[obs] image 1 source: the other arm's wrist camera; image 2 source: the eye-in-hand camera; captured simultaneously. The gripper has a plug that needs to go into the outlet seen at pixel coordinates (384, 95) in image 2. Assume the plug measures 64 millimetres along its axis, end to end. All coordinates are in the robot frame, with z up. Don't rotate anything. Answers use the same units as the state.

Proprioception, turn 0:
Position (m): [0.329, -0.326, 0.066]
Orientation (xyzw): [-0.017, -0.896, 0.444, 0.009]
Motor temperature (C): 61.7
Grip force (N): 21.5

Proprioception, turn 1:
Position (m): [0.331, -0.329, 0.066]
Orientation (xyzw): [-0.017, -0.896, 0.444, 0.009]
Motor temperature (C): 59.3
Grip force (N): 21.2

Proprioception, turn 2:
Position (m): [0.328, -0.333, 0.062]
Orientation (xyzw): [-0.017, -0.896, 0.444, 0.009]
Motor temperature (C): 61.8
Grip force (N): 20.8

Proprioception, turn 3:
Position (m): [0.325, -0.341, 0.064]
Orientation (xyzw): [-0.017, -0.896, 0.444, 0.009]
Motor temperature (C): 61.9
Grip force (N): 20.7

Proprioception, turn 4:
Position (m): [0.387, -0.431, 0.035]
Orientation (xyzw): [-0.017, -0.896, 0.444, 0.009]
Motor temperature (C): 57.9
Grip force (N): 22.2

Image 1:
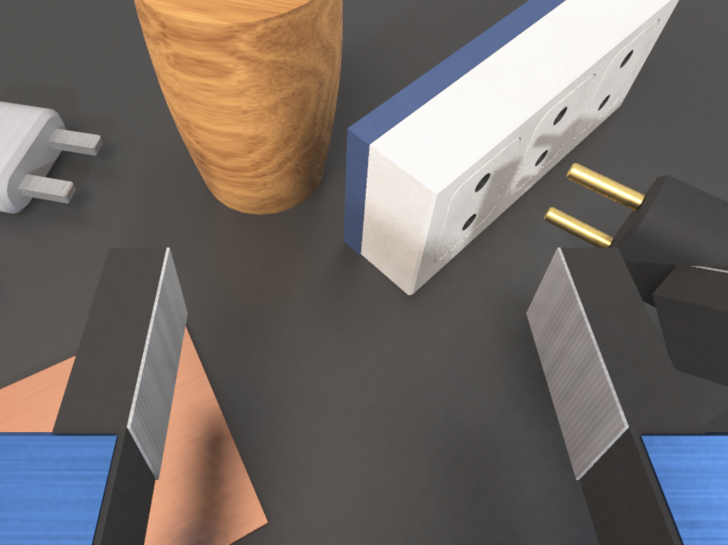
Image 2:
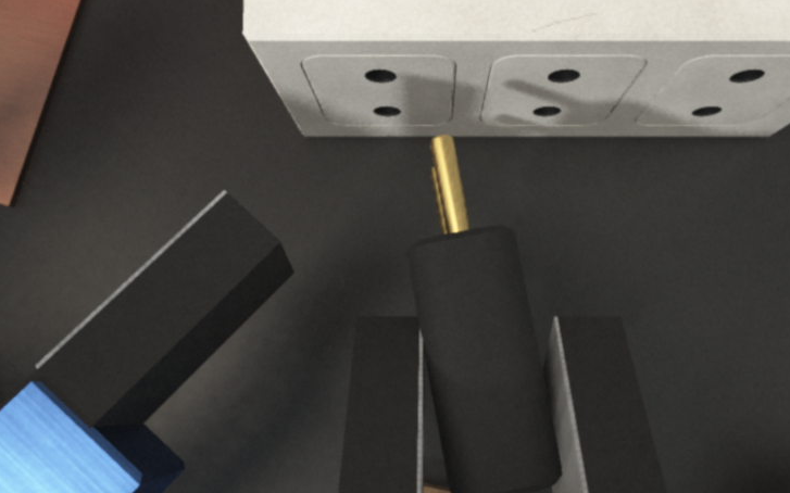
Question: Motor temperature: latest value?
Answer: 57.9 C
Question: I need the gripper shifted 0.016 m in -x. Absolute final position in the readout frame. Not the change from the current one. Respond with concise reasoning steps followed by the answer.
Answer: Now at [0.387, -0.431, 0.035]
Move by [-0.016, 0.000, 0.000]
x: 0.387 - 0.016 = 0.371
y: -0.431 + 0.000 = -0.431
z: 0.035 + 0.000 = 0.035
Answer: [0.371, -0.431, 0.035]
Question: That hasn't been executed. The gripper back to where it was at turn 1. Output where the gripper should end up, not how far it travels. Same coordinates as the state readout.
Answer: [0.331, -0.329, 0.066]
